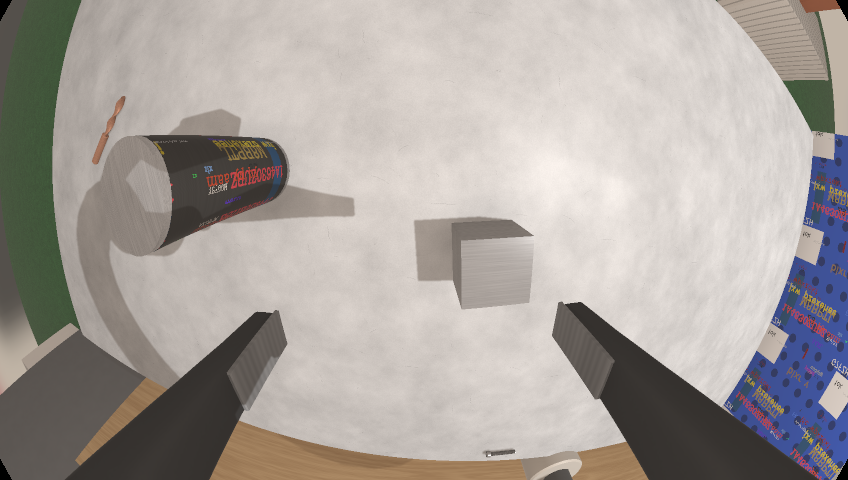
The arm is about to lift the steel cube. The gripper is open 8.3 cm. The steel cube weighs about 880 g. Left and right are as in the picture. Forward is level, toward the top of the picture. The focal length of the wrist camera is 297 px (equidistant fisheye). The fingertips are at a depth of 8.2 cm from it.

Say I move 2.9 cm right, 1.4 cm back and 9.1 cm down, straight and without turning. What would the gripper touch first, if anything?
Nothing
